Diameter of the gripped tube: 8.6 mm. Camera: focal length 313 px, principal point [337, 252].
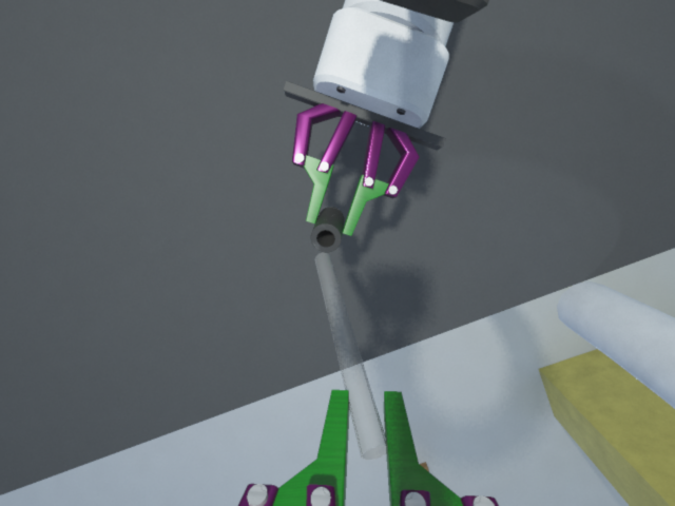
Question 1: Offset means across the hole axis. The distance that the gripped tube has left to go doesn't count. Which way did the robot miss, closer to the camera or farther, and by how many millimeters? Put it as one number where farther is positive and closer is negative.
+7 mm

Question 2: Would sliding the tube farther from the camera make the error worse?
Yes

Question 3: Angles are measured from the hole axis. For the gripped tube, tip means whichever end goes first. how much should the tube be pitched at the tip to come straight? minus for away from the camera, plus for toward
-5°

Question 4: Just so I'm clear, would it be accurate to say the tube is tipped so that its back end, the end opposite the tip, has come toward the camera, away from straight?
No

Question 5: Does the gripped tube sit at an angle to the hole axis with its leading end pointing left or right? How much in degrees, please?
Left, 17°

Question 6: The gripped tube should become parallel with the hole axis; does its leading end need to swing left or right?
Right
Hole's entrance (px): [325, 238]
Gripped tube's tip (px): [322, 259]
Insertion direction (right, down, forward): [0.07, -0.43, 0.90]
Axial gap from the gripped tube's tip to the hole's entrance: 12 mm
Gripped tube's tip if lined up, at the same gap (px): [323, 247]
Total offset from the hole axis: 7 mm
